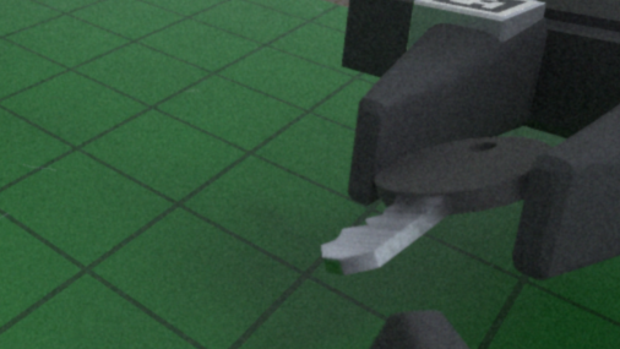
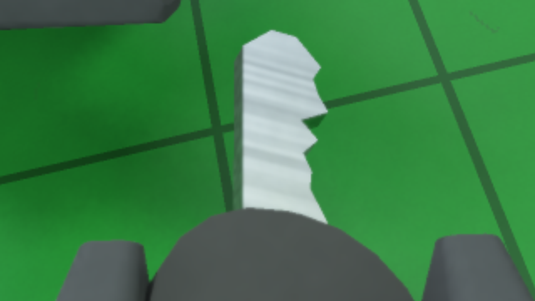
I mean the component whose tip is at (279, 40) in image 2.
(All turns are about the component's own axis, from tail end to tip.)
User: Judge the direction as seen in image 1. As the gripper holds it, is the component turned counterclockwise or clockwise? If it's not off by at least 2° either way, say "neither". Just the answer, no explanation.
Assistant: counterclockwise
